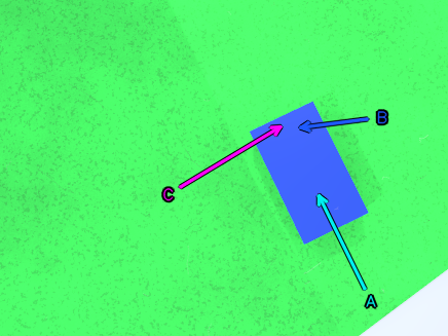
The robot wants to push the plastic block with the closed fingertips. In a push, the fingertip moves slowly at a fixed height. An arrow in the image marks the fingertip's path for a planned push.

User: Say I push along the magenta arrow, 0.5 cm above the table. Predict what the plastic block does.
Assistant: It slides, and turns clockwise by about 35° (seen from above).
